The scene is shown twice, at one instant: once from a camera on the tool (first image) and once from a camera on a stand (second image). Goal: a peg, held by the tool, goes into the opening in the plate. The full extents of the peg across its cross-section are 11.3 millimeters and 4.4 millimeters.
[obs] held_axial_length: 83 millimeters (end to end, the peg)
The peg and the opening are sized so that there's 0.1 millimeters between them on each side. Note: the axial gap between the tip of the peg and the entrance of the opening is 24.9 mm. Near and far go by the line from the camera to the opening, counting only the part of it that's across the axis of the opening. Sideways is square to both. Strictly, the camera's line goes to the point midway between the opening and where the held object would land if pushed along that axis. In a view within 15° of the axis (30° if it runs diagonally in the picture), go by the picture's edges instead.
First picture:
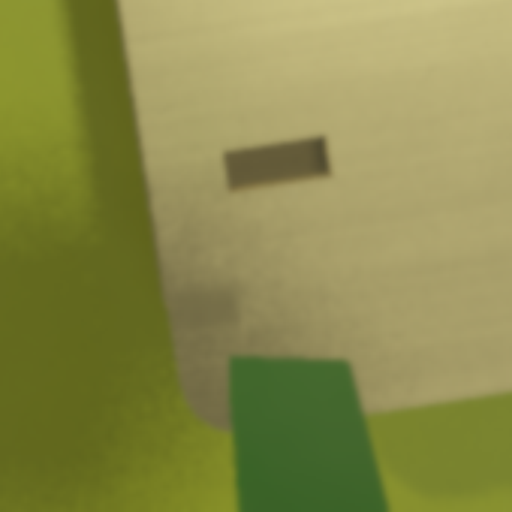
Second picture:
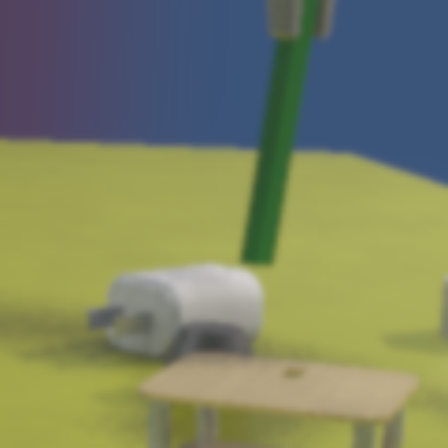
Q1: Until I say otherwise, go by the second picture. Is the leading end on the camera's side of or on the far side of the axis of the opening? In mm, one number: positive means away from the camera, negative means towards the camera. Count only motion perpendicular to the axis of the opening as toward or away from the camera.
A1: 7
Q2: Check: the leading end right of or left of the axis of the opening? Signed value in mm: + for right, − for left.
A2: -10
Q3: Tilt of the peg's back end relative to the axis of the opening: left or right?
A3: Right
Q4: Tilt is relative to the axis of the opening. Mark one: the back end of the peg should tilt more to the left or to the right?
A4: left
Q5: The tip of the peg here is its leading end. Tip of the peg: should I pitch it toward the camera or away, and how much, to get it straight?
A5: Away, 3°
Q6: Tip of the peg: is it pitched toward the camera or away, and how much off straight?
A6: Toward, 3°
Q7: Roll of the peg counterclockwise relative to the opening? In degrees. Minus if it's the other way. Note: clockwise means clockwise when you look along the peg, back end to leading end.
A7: -9
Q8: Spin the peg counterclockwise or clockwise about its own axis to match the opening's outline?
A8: Counterclockwise
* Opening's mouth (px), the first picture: (277, 164)
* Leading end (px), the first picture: (289, 381)
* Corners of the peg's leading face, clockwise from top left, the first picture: (229, 354), (349, 359), (350, 407), (229, 402)
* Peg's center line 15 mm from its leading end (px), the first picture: (300, 448)
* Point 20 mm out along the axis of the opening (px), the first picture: (308, 232)
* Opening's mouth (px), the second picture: (293, 373)
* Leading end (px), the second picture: (256, 264)
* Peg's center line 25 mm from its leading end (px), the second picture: (273, 161)
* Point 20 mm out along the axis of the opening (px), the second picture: (298, 291)
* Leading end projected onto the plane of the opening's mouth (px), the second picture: (250, 364)
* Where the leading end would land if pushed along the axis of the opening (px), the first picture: (254, 275)
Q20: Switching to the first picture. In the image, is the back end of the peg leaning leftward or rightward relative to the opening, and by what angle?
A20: Leftward, 3°
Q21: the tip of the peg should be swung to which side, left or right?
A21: left
